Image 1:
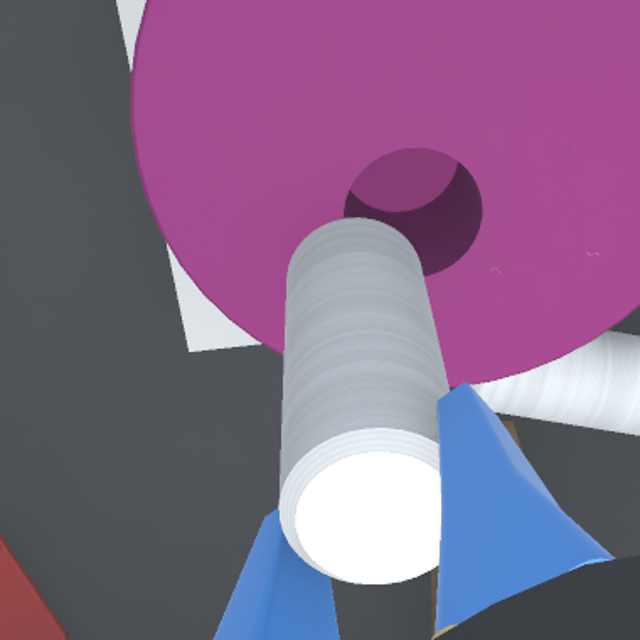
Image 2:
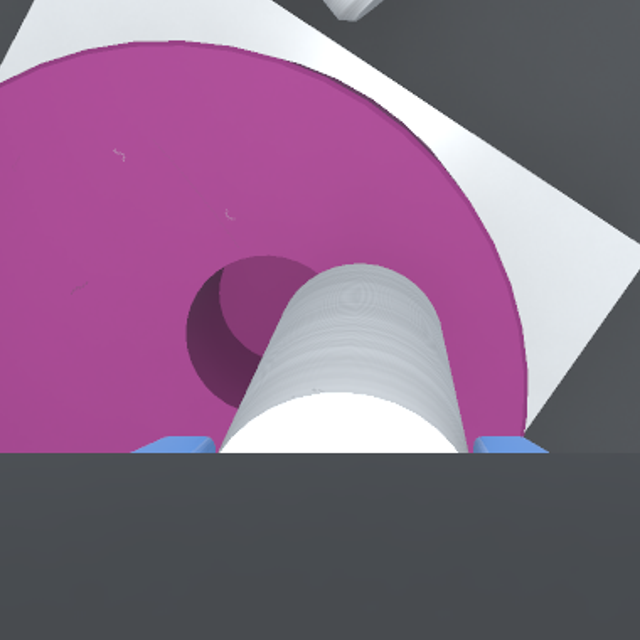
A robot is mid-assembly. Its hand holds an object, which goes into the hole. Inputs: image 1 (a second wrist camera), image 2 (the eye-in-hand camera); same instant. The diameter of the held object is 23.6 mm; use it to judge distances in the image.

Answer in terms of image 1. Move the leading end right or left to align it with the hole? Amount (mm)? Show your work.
Leading end at (354, 276), hole at (412, 215)
Gap along the axis ≈ 5.6 mm
Pushed straight in, it lands at (352, 263)
Its miss has a component of 67.1 px left
Scale that way ≈ 5.64 px/mm
Offset = 67.1 / 5.64 = 11.9 mm
Answer: Right, 11.9 mm
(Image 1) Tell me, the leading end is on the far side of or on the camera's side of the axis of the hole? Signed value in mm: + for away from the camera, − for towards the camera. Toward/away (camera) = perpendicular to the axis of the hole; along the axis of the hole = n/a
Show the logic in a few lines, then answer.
Image 1: leading end at (354, 276), hole at (412, 215)
Image 2: leading end at (360, 343), hole at (268, 337)
Let g be the gap along the axis, d the offset away from image 1's camera, and s the offset to the right in image 1
s ≈ -11.9 mm
In image 1 it looks 7.8 mm out along the axis: 0.38 g + 0.92 d + 0.08 s = 7.8
In image 2 it looks -5.0 mm out along the axis: 0.25 g - 0.97 d - 0.04 s = -5.0
Solving: g = 5.8 mm, d = 7.1 mm
Answer: +7.1
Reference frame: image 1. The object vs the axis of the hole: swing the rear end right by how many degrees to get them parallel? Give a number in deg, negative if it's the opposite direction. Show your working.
Leading end at (354, 276)
50 mm back along its center line: (369, 432)
If it were straight, that would be at (369, 432)
The difference has a component of 0.0 px right
At about 7.41 px/mm, that's 0.0 / 7.41 = 0.0 mm
Its rear end leans asin(0.0 / 50) = 0° that way
Answer: 0
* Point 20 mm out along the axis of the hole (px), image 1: (424, 261)
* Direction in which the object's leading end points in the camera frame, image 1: [0.00, -0.49, 0.87]
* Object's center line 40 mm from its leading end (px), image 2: (351, 428)
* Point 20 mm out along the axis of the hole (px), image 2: (251, 371)
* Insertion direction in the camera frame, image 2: [0.00, -0.27, 0.96]
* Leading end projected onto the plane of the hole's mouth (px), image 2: (361, 334)
